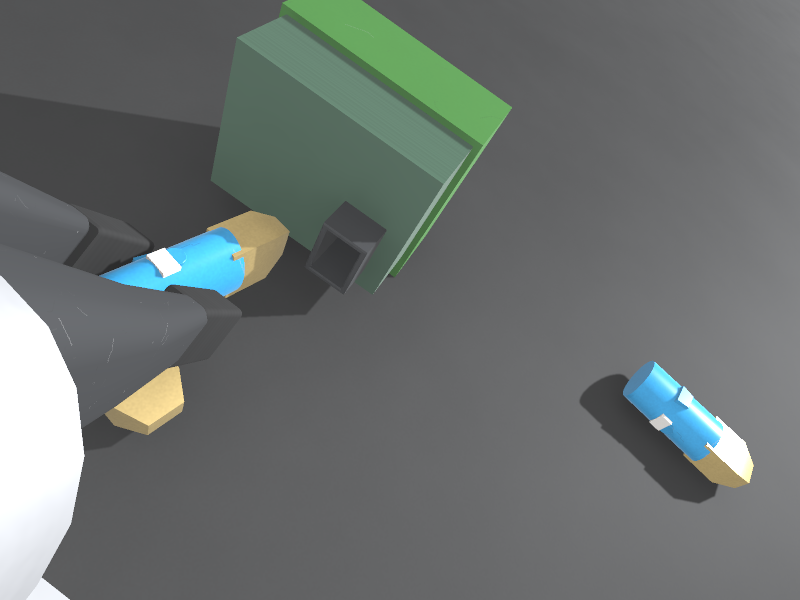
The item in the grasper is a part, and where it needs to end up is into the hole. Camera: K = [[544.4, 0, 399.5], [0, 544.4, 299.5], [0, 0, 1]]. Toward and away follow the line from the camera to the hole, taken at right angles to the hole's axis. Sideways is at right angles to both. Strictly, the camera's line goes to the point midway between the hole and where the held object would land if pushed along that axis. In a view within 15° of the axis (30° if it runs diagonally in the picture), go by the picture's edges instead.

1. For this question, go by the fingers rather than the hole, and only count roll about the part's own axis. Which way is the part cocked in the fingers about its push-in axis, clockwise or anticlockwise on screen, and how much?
anticlockwise, 3°
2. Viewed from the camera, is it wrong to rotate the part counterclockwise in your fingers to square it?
Yes
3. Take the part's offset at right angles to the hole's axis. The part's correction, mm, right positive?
16.0 mm
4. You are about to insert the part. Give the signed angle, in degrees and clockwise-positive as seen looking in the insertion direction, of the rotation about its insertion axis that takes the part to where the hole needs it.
+3°
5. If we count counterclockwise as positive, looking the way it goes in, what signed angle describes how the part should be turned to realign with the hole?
-3°
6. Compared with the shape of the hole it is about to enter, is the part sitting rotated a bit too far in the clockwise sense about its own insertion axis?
No
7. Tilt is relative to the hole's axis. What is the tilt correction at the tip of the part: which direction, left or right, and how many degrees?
Left, 15°
